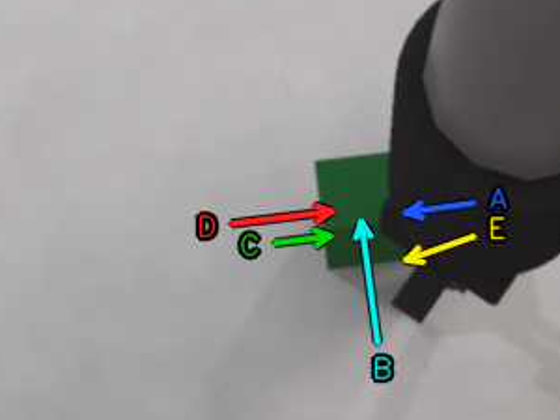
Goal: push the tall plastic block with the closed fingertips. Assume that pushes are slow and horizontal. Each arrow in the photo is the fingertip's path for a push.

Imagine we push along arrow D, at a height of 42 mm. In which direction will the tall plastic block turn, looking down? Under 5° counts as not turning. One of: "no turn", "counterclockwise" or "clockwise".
no turn
